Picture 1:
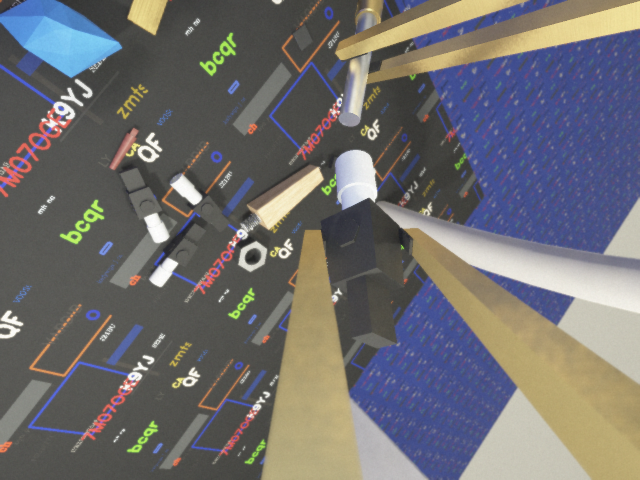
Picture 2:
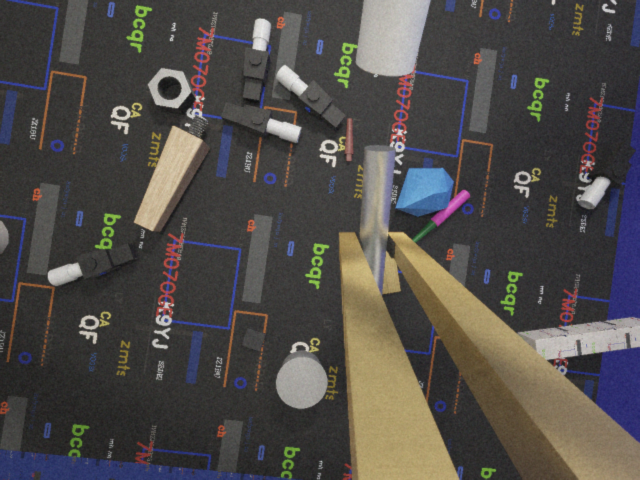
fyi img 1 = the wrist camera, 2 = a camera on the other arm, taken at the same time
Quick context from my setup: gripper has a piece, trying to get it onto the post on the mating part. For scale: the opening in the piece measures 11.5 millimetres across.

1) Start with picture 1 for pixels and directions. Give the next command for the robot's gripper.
Swing the piece's rear end 12° left and 15° to the far side, pivoting on its leading end. Shift the piece 5.8 mm left and 2.6 mm to the far side. Then guide it straight on.
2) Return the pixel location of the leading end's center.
[353, 163]
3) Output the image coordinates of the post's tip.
[349, 119]
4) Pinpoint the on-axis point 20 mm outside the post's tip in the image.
[342, 153]
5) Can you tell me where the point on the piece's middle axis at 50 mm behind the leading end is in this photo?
[364, 255]
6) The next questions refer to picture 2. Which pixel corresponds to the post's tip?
[380, 148]
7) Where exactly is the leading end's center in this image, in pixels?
[384, 65]
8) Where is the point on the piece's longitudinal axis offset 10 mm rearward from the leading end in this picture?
[391, 28]
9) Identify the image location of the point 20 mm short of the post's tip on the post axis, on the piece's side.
[384, 85]
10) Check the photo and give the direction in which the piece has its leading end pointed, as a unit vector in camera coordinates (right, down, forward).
[-0.07, 0.71, 0.70]
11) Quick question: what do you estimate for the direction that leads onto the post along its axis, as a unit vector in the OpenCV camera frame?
[0.00, 0.90, 0.44]
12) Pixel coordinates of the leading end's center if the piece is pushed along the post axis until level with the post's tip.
[378, 152]
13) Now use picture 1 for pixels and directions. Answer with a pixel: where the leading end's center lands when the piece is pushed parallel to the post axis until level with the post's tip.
[361, 118]
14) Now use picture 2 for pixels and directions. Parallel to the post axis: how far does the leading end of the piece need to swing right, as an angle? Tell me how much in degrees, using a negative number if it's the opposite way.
7
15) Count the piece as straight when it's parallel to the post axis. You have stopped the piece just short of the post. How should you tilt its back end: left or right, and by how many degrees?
Left, 7°
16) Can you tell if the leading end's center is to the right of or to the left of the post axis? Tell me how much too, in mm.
Left, 0.6 mm
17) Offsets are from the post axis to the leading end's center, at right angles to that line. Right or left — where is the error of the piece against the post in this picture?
Left
